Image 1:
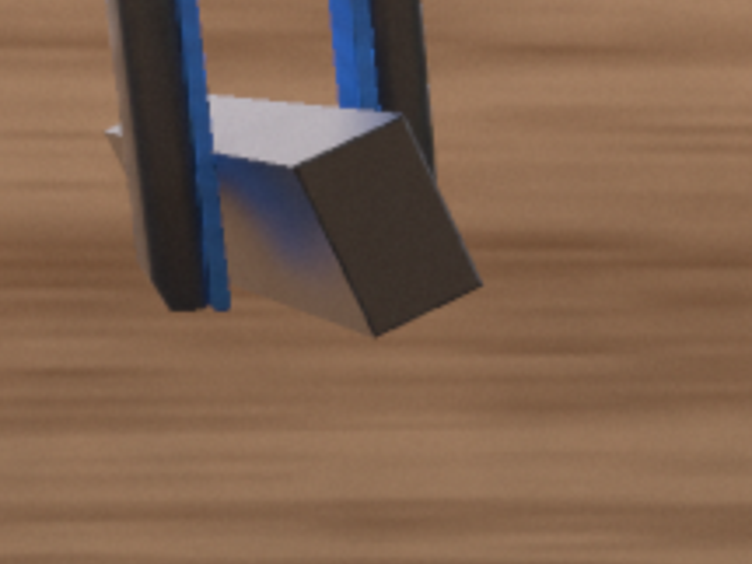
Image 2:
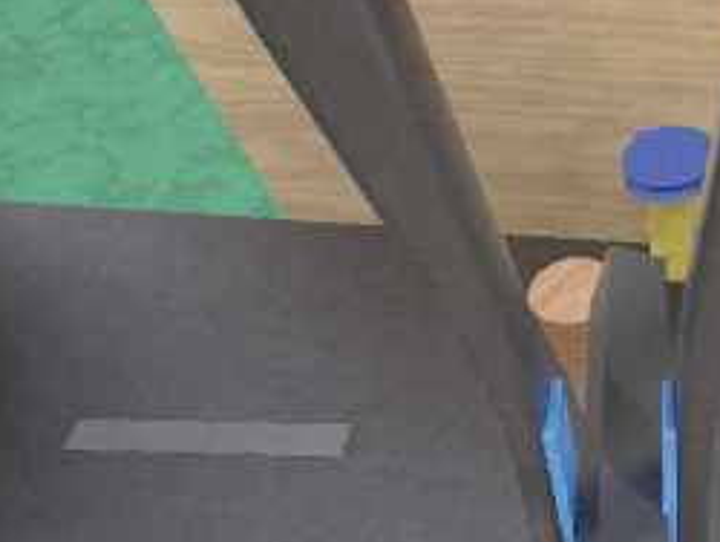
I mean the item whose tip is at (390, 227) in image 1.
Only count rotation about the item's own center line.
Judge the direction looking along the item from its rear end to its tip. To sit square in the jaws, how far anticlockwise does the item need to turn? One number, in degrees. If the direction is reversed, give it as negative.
19

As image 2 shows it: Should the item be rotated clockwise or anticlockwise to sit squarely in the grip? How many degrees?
anticlockwise, 19°

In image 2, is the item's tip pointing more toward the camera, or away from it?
away

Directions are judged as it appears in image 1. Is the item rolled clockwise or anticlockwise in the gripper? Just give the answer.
anticlockwise
